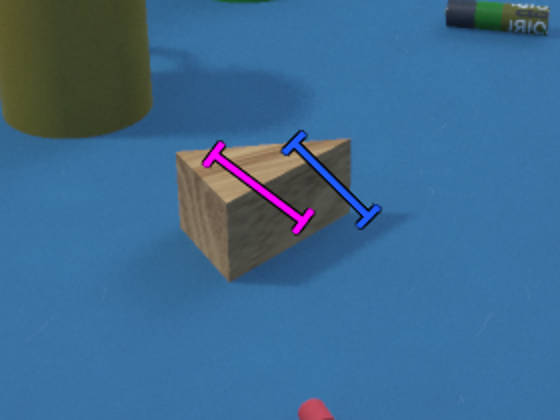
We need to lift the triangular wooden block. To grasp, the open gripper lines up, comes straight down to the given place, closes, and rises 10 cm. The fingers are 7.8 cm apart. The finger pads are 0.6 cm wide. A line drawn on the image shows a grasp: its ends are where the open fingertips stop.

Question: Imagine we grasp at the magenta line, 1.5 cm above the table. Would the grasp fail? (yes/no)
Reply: no
